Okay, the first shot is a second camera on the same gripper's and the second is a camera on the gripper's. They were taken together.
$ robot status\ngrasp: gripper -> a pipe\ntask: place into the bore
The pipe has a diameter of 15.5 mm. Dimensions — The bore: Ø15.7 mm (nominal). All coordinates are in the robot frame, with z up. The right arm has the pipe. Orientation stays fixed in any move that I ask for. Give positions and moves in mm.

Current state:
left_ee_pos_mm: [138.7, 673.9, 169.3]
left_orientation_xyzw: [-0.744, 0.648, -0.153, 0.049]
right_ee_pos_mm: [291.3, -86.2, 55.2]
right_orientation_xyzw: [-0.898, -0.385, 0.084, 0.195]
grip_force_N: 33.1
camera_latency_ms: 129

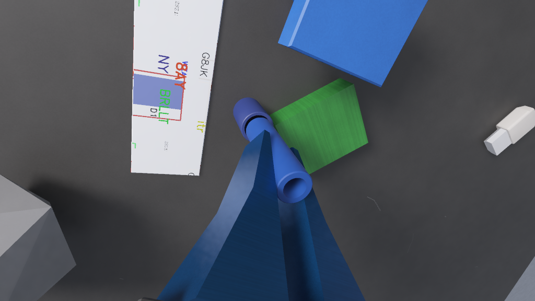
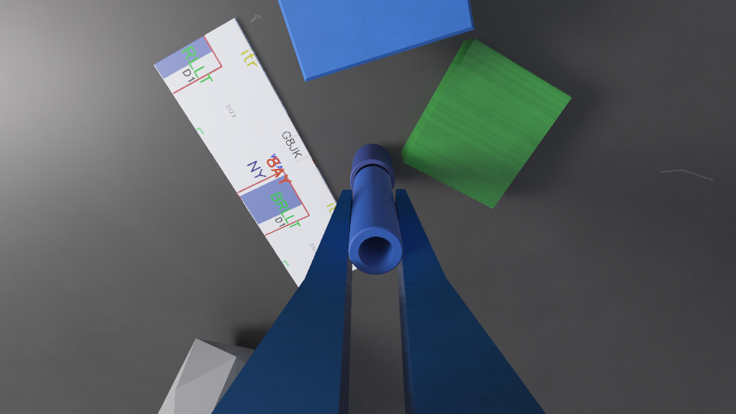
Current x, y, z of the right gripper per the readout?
[291.3, -86.2, 55.2]
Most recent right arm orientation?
[-0.898, -0.385, 0.084, 0.195]
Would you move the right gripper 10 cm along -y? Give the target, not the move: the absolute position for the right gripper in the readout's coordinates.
[291.3, -186.2, 55.2]
